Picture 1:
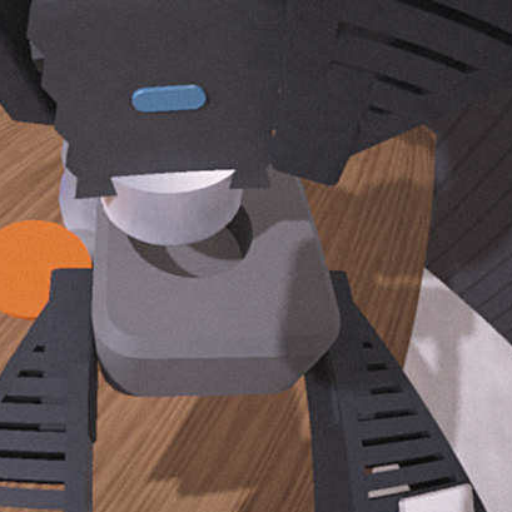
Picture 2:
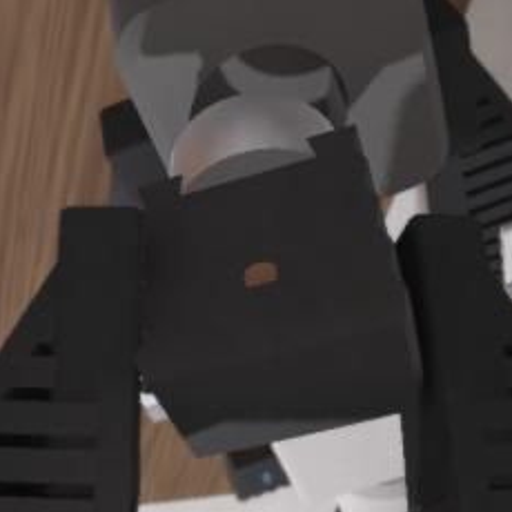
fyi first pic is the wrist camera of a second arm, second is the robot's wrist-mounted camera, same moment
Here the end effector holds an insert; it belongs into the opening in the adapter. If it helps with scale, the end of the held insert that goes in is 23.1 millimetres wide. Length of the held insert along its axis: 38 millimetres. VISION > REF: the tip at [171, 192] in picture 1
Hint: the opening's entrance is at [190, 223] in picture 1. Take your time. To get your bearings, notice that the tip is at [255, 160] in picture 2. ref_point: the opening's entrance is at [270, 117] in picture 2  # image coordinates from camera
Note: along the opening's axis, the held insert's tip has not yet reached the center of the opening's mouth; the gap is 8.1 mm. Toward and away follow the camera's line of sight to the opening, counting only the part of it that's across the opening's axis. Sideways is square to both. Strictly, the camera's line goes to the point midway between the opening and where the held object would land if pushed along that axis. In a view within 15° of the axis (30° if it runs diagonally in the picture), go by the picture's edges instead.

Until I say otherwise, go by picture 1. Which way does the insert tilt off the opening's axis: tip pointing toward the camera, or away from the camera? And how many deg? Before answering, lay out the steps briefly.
If it were straight, the insert would be seen about 44° from end-on
It's seen about 43° from end-on
Its rear end leans 44 - 43 = 1° toward the camera, so its tip points away from the camera
Final answer: away, 1°
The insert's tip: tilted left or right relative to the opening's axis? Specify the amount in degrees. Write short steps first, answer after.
Tip at [171, 192]
30 mm back along its center line: [161, 27]
If it were straight, that would be at [188, 26]
The difference has a component of 25.9 px left
At about 8.37 px/mm, that's 25.9 / 8.37 = 3.1 mm
Its rear end leans asin(3.1 / 30) = 6° that way, so its tip points right
Final answer: right, 6°
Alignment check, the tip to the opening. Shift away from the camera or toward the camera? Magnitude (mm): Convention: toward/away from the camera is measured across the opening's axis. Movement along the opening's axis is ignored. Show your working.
Picture 1: tip at [171, 192], opening at [190, 223]
Picture 2: tip at [255, 160], opening at [270, 117]
Let g be the gap along the axis, d the offset away from picture 1's camera, and s the offset to the right in picture 1
s ≈ -3.9 mm
In picture 1 it looks 4.6 mm out along the axis: 0.65 g + 0.76 d + 0.03 s = 4.6
In picture 2 it looks 4.6 mm out along the axis: 0.58 g - 0.79 d + 0.18 s = 4.6
Solving: g = 8.1 mm, d = -0.7 mm
Final answer: away, 0.7 mm
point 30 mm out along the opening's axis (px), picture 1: [213, 81]
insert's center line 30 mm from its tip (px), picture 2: [282, 335]
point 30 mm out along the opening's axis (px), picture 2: [326, 261]
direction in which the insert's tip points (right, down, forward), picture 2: [0.02, -0.71, 0.70]
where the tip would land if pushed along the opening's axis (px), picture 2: [244, 127]
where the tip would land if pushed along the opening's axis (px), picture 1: [167, 223]
